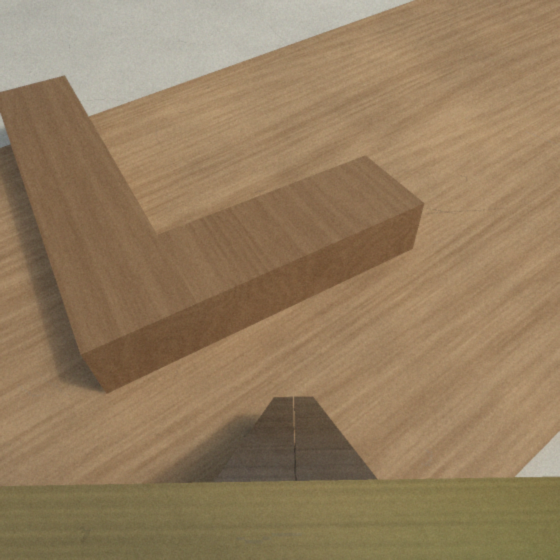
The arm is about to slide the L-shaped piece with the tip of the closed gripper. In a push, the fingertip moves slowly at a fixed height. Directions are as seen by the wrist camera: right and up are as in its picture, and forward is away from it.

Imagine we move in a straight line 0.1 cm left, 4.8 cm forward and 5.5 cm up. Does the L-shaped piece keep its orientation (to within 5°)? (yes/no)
no

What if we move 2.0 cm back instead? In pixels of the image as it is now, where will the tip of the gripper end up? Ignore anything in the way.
(297, 455)
